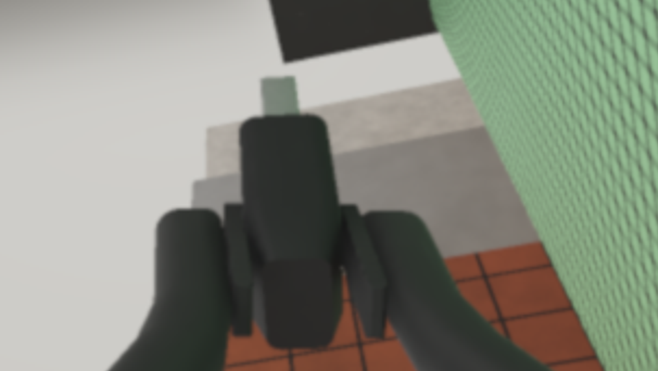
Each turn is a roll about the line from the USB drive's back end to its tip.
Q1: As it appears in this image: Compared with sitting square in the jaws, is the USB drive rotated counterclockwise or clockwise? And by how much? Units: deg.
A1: 6° counterclockwise

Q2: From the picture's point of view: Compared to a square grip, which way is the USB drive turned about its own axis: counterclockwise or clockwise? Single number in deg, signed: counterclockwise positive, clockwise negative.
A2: 6

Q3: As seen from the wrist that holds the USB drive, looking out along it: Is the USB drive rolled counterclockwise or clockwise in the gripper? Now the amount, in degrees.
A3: 6° counterclockwise
